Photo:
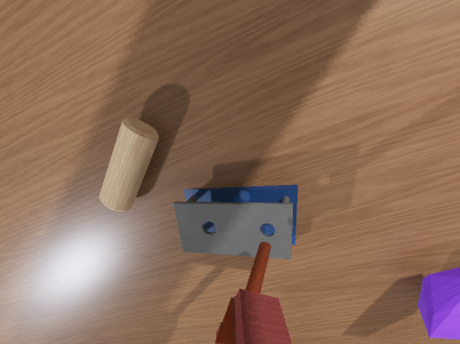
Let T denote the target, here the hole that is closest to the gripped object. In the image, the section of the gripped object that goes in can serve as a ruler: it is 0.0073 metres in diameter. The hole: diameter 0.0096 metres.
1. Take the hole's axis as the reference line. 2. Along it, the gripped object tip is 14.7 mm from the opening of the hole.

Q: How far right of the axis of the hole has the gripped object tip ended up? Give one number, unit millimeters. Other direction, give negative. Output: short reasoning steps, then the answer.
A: Leading end at (265, 246), hole at (267, 230)
Gap along the axis ≈ 14.7 mm
Pushed straight in, it lands at (268, 235)
Its miss has a component of 2.3 px right
Scale that way ≈ 1.57 px/mm
Offset = 2.3 / 1.57 = 1.5 mm
So: +1.5
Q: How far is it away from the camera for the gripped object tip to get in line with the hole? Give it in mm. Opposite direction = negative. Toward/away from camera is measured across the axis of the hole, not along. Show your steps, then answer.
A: Leading end at (265, 246), hole at (267, 230)
Gap along the axis ≈ 14.7 mm
Pushed straight in, it lands at (268, 235)
Its miss has a component of 4.0 px away from the camera
Scale that way ≈ 1.35 px/mm
Offset = 4.0 / 1.35 = 3.0 mm
So: -3.0
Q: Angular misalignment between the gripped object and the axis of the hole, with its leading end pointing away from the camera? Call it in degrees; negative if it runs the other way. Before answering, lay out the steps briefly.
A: If it were straight, the gripped object would be seen about 32° from end-on
It's seen about 34° from end-on
Its back end leans 34 - 32 = 2° away from the camera, so its leading end points towards the camera
So: -2
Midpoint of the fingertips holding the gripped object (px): (245, 314)
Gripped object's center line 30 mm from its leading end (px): (256, 278)
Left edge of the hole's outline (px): (259, 228)
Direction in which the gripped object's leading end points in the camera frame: [0.28, -0.51, 0.82]
